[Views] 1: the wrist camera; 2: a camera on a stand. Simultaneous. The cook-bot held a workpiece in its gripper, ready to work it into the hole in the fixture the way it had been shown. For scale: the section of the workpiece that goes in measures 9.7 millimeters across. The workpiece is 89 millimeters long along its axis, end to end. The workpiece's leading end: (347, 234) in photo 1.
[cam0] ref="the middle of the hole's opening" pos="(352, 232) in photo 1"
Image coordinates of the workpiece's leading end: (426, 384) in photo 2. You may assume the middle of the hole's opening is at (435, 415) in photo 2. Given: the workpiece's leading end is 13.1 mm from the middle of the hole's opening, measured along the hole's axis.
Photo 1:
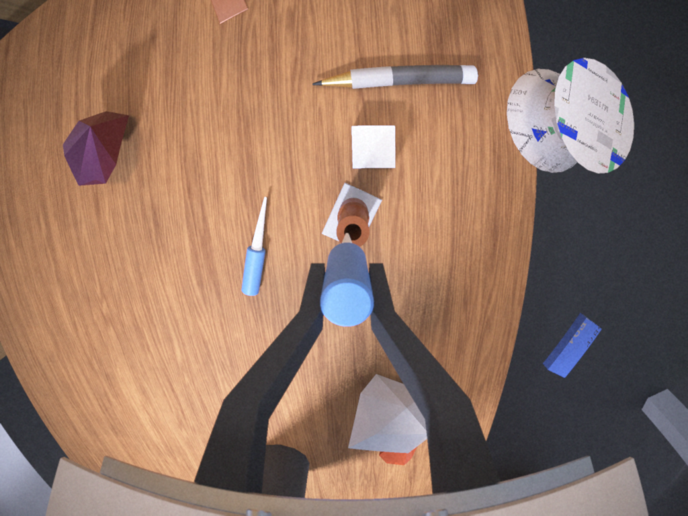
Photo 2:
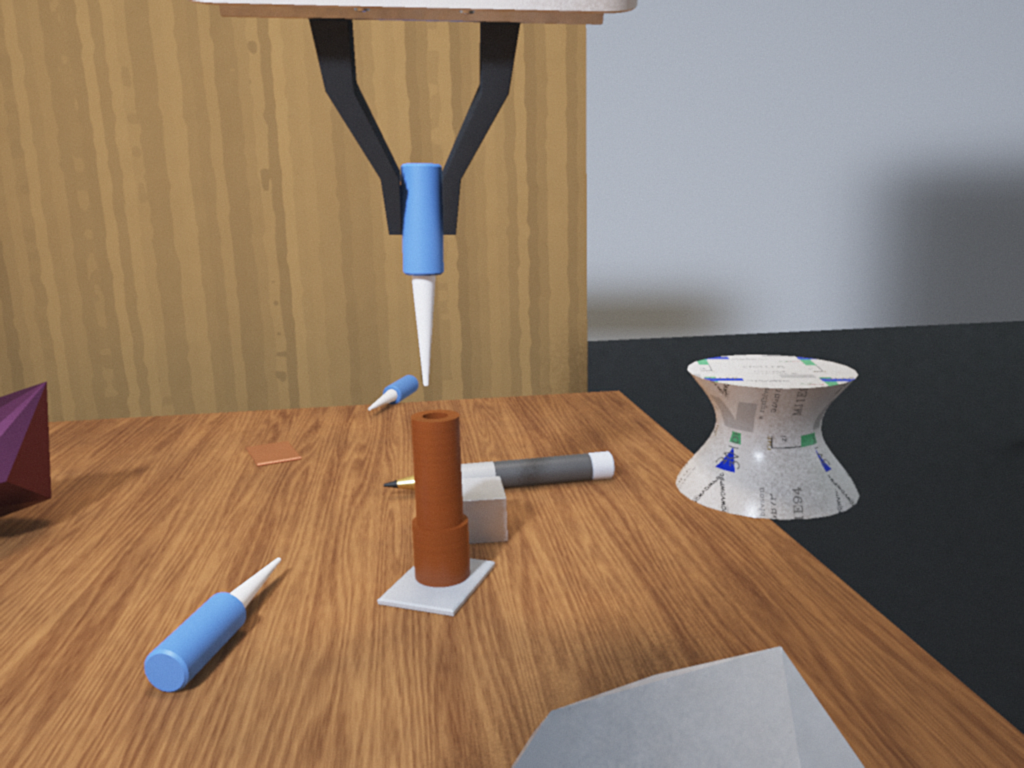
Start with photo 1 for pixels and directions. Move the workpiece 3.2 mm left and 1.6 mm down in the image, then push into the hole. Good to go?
No. That move goes the wrong way. Move the workpiece 3.2 mm right and 1.6 mm down in the image. Then push it straight in.

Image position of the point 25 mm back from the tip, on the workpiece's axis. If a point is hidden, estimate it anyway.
(347, 246)

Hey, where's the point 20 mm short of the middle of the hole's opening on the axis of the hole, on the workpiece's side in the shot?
(352, 240)

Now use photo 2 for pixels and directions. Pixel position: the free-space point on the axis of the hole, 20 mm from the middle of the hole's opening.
(433, 369)

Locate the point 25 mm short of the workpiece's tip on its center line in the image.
(424, 325)

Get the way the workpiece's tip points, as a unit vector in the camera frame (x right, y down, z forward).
[0.00, 0.98, 0.22]

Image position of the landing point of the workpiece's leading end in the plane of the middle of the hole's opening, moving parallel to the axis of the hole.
(427, 415)

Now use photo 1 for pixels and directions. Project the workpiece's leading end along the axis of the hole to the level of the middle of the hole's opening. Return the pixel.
(347, 229)
